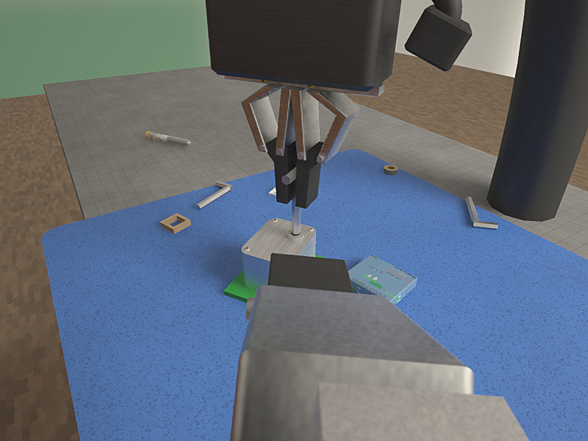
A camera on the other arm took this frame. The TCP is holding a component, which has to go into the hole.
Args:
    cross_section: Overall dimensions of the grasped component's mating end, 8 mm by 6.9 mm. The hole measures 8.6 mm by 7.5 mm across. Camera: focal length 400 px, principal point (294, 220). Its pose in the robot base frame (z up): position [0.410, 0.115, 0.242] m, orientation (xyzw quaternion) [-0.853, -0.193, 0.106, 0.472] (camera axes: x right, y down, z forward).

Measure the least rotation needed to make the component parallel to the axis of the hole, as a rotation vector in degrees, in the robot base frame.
[1, -1, 0]

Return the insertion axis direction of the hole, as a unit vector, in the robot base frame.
[0.00, 0.00, -1.00]

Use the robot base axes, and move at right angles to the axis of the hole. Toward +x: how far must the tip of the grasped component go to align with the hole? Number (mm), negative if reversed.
0.0

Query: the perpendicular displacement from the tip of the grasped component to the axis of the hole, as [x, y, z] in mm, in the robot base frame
[0.0, -1.1, 0.0]

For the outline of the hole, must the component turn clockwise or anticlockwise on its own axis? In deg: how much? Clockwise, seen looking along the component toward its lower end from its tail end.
Hard to tell from this view: somewhere between 31° clockwise and 14° anticlockwise. A closer look or another angle would help.
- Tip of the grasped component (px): (295, 232)
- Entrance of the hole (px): (295, 233)
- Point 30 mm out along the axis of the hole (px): (295, 202)
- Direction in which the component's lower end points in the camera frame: [-0.02, 0.85, 0.53]
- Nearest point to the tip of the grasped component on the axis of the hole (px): (295, 233)
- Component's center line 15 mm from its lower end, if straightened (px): (295, 217)
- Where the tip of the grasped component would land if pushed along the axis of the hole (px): (295, 232)
